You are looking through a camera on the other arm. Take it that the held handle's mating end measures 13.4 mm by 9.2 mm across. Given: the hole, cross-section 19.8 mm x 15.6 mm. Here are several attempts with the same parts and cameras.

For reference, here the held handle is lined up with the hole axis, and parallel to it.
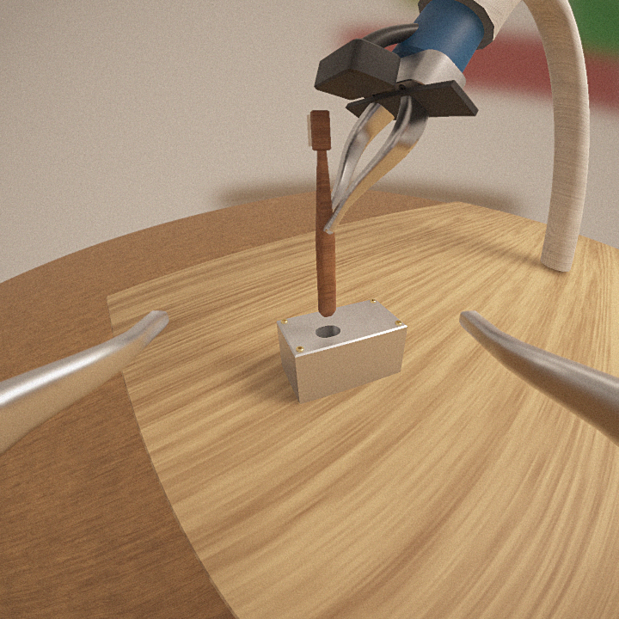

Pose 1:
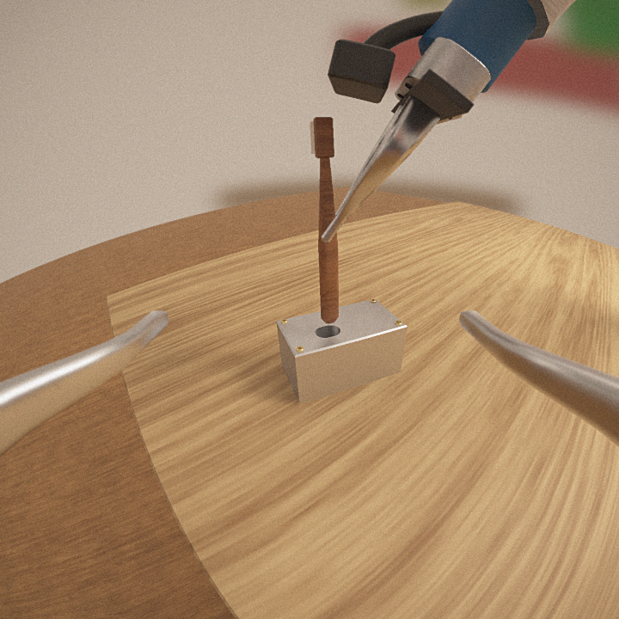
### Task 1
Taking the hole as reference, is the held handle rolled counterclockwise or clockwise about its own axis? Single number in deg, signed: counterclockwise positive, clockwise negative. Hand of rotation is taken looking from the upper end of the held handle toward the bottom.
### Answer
0

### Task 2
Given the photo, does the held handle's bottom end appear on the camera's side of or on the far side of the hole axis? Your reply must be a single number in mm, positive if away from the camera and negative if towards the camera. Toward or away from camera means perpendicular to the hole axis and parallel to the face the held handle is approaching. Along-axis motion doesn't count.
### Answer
-1.8

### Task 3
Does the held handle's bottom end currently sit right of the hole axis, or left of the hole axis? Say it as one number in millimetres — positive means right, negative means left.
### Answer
1.7
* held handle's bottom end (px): (329, 321)
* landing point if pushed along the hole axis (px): (330, 332)

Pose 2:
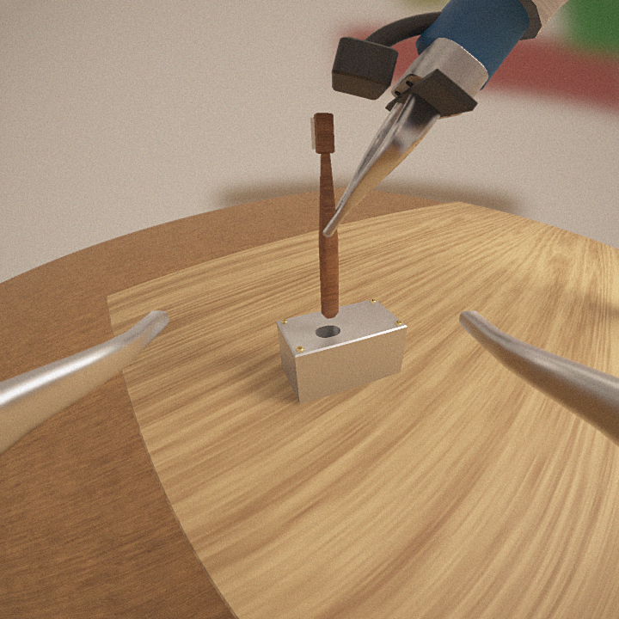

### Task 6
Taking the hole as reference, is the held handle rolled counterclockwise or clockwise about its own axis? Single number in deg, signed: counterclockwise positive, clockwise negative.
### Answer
0

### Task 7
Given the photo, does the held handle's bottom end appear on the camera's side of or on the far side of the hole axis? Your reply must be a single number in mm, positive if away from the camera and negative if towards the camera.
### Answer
1.0

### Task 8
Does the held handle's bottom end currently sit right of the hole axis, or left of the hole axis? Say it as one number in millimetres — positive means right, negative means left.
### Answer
2.0
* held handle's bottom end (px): (330, 316)
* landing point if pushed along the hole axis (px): (330, 330)

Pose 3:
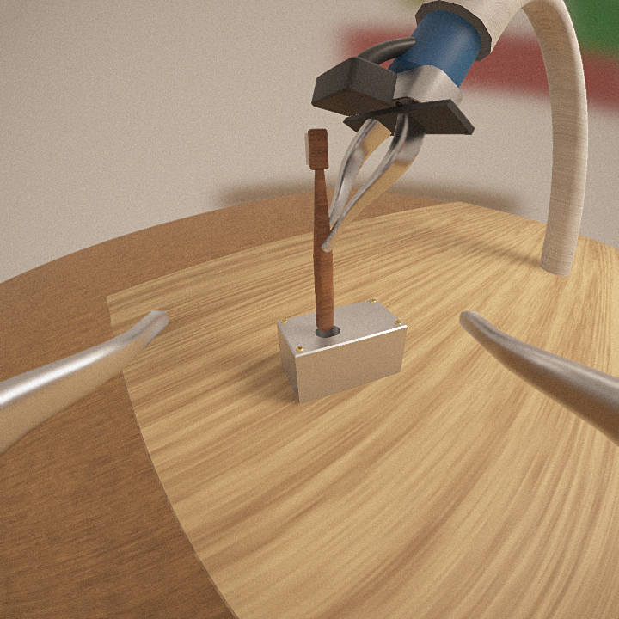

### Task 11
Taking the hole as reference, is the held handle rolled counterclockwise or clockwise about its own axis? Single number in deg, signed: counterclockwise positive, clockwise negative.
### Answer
0

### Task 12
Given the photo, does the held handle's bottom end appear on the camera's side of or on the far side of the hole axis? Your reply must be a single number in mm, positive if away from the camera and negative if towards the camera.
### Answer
-0.8

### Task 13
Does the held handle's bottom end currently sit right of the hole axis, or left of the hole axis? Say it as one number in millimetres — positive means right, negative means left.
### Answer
-1.9
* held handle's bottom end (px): (325, 329)
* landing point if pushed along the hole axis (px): (325, 332)

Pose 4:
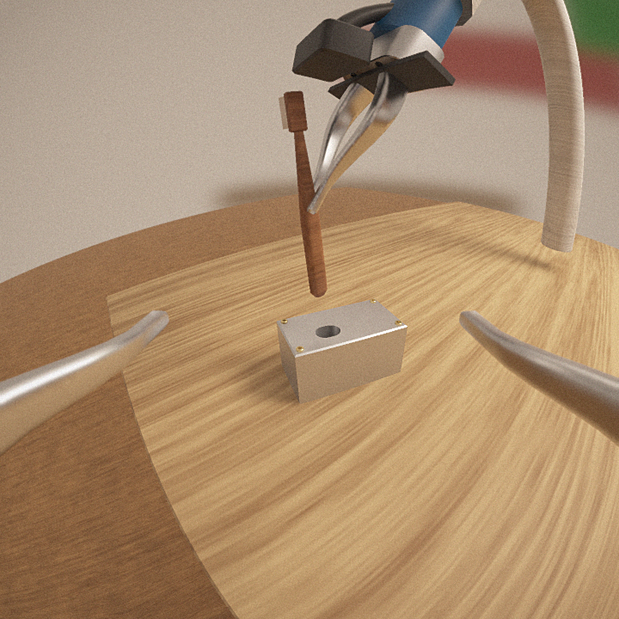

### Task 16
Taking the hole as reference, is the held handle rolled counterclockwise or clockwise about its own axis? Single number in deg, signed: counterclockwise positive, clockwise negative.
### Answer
11

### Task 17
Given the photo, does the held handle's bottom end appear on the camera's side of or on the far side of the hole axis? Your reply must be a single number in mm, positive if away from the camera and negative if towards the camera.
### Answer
6.9

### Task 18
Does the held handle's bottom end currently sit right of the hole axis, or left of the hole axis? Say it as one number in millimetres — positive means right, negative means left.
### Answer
-5.5
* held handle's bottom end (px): (319, 294)
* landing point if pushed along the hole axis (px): (320, 326)

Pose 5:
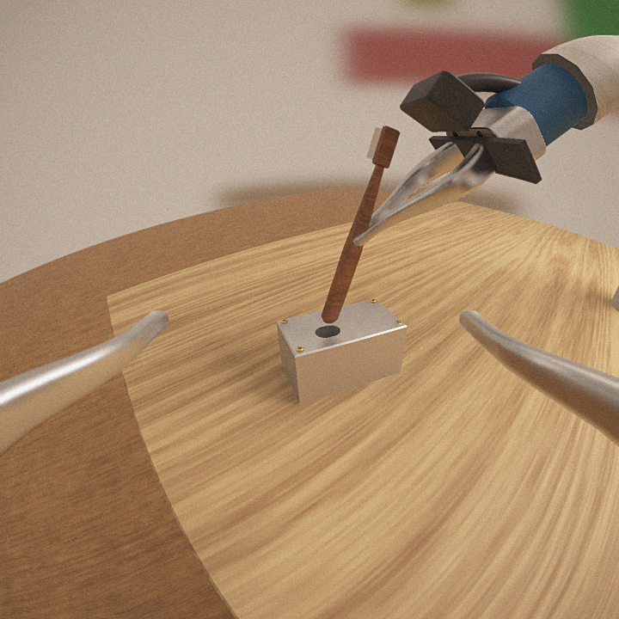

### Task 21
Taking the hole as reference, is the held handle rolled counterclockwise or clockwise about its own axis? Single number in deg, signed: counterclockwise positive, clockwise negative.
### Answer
3

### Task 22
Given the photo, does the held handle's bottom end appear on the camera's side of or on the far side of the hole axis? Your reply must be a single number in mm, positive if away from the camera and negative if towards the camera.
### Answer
-1.5

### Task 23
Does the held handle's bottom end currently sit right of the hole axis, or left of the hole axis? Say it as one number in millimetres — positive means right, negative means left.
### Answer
0.4
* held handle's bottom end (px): (328, 321)
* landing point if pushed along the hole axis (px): (328, 332)

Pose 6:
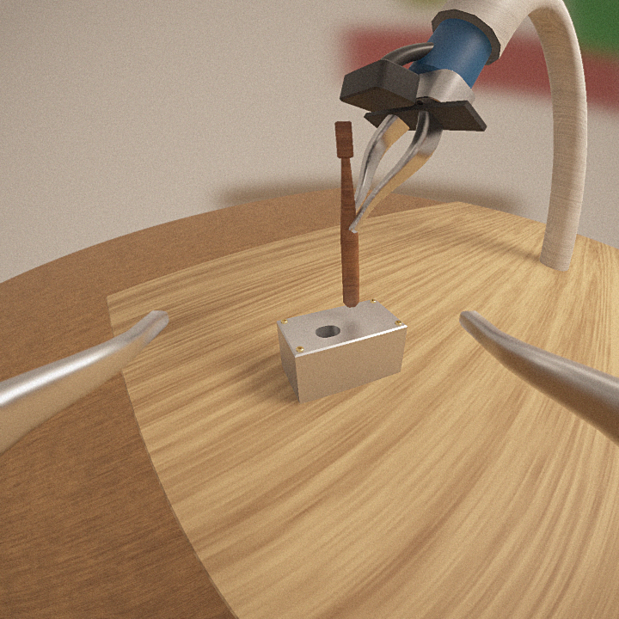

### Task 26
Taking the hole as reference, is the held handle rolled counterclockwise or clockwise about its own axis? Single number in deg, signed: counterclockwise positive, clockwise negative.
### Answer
-19

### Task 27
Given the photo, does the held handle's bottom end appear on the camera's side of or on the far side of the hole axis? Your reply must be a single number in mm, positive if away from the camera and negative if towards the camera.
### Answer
23.8

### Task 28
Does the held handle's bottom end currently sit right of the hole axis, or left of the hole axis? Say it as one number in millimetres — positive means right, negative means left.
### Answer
18.6
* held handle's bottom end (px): (351, 305)
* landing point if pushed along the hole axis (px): (351, 315)

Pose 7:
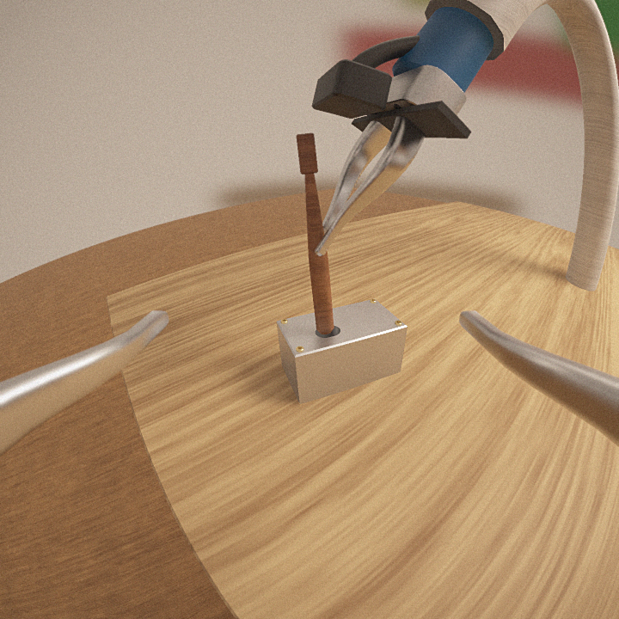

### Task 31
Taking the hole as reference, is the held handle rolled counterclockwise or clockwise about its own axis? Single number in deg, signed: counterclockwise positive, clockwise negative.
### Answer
-18

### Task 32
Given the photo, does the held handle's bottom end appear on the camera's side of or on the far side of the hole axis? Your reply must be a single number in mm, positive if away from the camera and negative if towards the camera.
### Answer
-1.9

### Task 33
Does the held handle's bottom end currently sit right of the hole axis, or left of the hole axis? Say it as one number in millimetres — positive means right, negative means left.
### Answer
-1.8
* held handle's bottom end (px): (325, 332)
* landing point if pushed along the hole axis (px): (325, 332)
